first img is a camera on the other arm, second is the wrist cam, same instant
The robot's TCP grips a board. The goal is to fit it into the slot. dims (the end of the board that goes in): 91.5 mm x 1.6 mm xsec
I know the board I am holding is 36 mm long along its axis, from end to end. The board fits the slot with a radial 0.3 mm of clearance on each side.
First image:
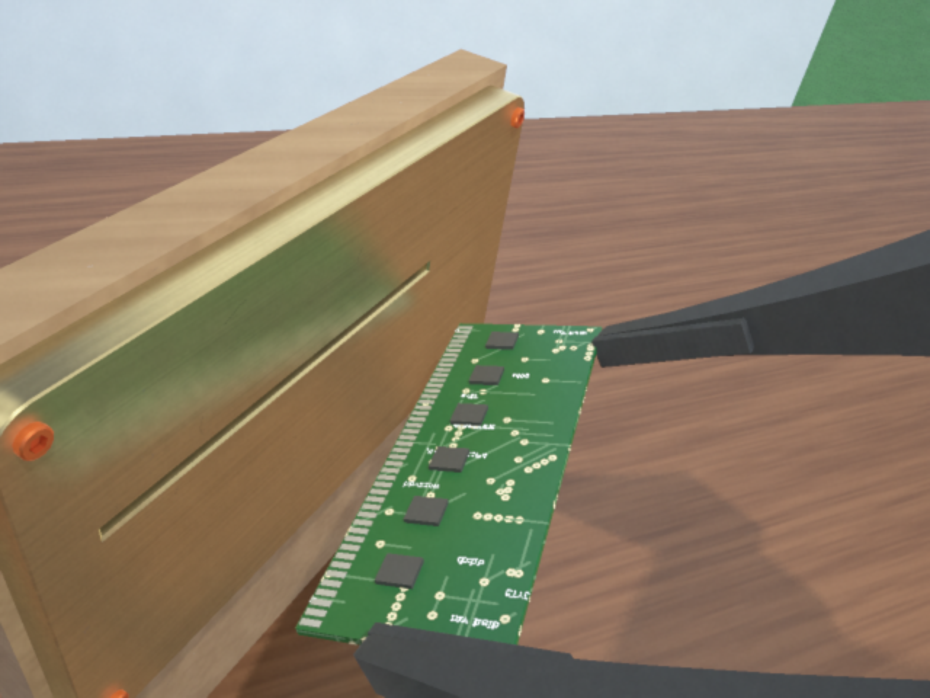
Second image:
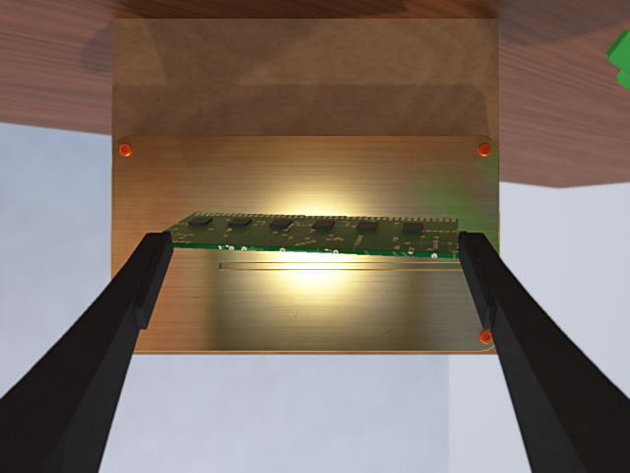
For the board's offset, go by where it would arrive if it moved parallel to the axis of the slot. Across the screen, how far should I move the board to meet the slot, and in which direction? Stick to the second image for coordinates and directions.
9 mm to the right
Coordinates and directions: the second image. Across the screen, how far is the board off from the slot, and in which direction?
9 mm to the left
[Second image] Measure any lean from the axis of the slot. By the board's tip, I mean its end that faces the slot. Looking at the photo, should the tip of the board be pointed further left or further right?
It should be pointed further left.
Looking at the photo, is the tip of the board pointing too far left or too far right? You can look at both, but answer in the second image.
It's pointing too far right.
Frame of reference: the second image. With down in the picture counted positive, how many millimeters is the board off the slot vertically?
-17 mm
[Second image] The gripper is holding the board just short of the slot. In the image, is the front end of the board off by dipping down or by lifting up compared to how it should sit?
up
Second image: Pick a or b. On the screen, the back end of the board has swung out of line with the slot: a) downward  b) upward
a
